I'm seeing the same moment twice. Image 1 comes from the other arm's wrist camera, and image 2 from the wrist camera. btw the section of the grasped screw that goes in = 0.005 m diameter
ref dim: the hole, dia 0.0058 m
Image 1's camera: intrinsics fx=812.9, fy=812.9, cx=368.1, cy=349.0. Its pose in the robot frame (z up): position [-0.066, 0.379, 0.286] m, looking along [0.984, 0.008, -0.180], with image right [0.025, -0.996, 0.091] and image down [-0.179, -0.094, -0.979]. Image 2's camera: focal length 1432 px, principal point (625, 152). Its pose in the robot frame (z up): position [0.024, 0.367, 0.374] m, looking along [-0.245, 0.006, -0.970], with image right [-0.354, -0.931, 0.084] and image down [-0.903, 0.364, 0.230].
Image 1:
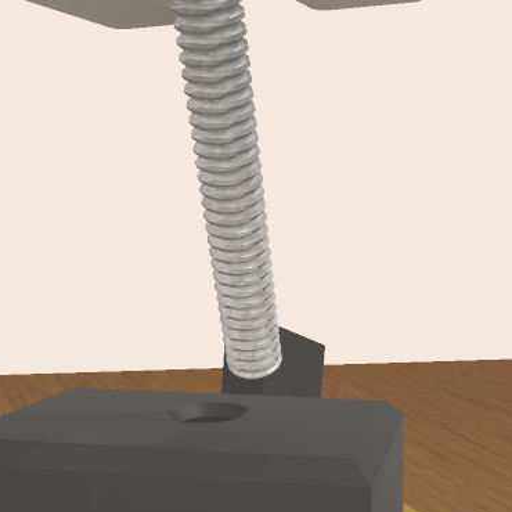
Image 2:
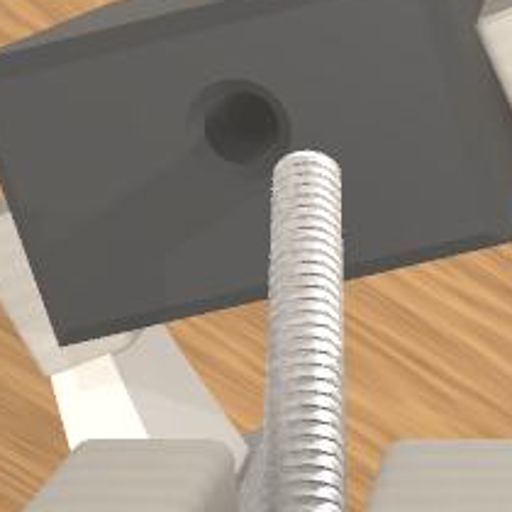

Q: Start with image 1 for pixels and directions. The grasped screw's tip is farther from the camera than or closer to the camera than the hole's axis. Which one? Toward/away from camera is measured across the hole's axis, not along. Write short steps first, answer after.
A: Image 1: tip at (254, 363), hole at (207, 412)
Image 2: tip at (307, 173), hole at (237, 131)
Let g be the gap along the axis, d the offset away from image 1's camera, and s the offset to the right in image 1
s ≈ 4.4 mm
In image 1 it looks 4.3 mm out along the axis: 0.97 g + 0.24 d - 0.01 s = 4.3
In image 2 it looks 5.6 mm across the axis (down is positive): -0.99 d + 0.15 s = 5.6
Solving: g = 5.7 mm, d = -5.0 mm
=> Closer
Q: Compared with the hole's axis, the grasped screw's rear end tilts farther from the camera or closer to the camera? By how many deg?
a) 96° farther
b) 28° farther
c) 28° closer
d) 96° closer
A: c
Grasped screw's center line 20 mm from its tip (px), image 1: (227, 155)
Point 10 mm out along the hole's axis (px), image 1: (205, 308)
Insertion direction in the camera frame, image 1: [-0.01, 0.99, 0.16]
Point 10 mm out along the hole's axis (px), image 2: (200, 164)
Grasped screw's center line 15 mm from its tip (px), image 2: (305, 326)
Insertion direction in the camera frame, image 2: [0.00, -0.24, 0.97]
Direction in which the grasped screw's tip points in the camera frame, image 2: [-0.16, -0.65, 0.74]
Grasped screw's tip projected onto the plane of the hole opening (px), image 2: (322, 154)
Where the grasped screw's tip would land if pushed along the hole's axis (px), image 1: (255, 423)
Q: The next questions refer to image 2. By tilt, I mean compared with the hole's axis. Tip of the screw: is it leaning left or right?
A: Left.
